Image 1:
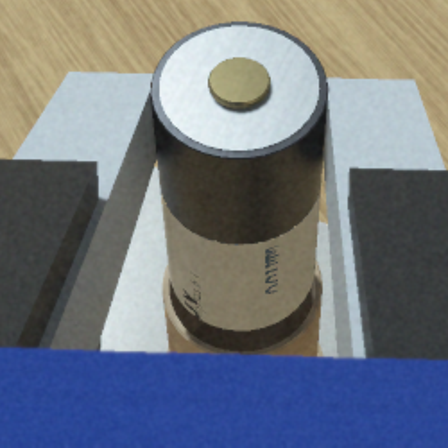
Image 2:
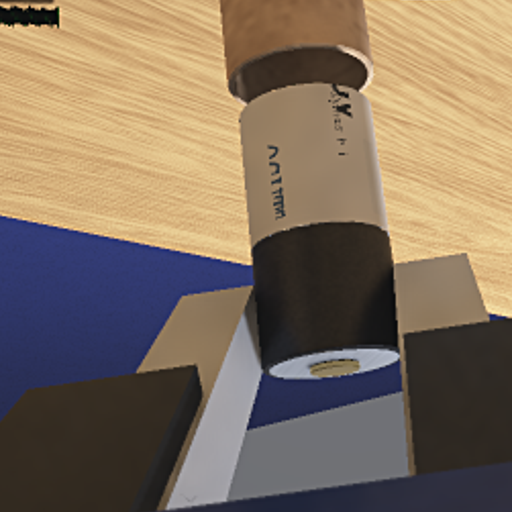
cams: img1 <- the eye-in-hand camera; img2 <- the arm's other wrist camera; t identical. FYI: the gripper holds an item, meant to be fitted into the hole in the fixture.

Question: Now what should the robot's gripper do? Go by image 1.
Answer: It's lined up and straight, so slide it straight in.
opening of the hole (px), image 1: [242, 283]
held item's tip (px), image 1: [242, 264]
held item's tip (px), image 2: [305, 113]
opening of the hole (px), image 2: [301, 82]
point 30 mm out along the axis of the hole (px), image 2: [318, 223]
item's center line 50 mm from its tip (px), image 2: [334, 364]
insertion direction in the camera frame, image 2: [-0.13, -0.93, 0.33]
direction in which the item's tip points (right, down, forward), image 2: [-0.12, -0.93, 0.34]
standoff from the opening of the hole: 7.0 mm
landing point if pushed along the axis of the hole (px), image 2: [301, 81]
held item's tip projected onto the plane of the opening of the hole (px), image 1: [242, 284]
